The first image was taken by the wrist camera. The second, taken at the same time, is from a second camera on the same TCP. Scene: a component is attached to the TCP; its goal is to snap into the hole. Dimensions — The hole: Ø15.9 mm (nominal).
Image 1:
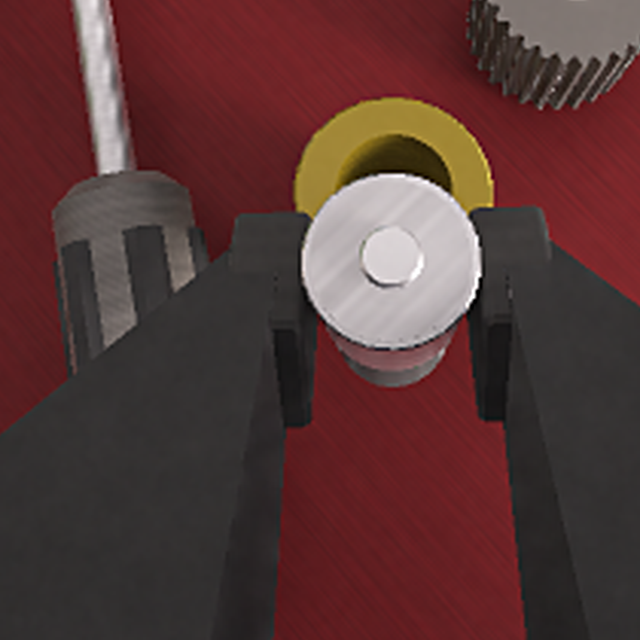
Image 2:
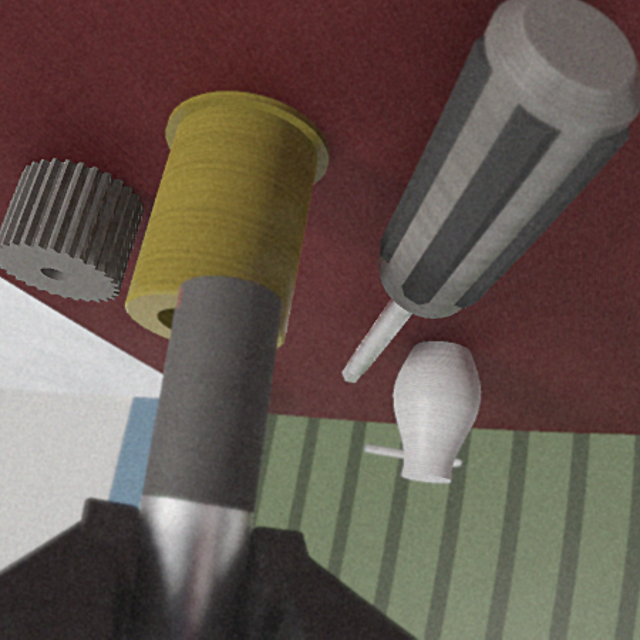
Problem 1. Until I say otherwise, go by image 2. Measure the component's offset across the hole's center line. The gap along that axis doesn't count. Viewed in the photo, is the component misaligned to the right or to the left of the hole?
Right
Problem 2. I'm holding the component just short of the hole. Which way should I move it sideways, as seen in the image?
Left.
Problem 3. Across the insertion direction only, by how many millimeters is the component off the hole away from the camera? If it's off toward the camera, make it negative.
-18.5 mm
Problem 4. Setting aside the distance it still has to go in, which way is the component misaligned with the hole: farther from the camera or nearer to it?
Nearer
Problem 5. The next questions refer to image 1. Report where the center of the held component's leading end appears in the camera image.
(392, 329)
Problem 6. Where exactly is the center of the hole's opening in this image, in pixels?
(394, 190)
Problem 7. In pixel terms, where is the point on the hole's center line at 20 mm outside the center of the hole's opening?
(404, 144)
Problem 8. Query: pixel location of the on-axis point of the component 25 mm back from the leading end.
(392, 302)
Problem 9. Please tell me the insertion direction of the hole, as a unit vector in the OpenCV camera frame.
[-0.08, 0.30, 0.95]
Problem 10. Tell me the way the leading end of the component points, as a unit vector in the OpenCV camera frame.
[-0.02, 0.29, 0.96]
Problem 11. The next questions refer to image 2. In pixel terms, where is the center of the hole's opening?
(203, 327)
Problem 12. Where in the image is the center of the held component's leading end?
(231, 295)
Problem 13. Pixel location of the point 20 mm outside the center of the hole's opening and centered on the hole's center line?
(175, 445)
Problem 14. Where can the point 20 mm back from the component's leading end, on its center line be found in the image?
(208, 439)
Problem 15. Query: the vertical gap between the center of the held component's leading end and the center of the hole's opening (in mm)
0.5
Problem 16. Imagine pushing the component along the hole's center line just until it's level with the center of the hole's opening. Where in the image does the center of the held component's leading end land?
(232, 291)
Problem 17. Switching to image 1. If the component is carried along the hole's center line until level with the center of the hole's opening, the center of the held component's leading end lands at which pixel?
(392, 330)
